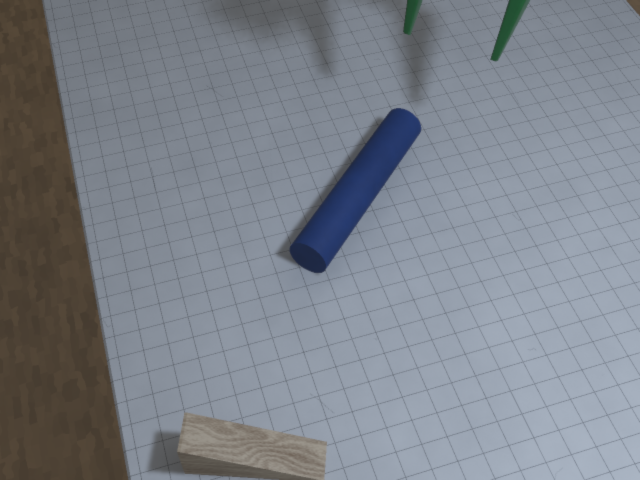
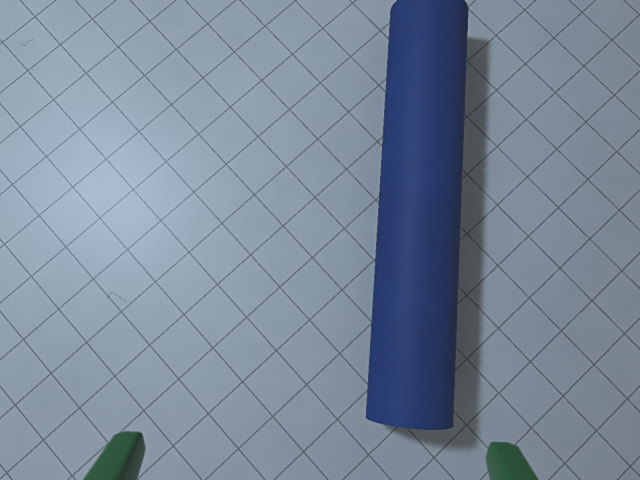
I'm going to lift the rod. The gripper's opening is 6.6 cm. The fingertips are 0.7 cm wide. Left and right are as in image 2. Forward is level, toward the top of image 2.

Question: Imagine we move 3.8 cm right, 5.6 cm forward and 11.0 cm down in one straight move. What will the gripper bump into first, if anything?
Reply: Nothing

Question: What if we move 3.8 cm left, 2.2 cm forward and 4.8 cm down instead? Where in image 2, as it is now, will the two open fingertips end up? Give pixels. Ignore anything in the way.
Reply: (68, 324) and (299, 331)

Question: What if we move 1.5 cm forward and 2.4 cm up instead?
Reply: (98, 375) and (531, 387)
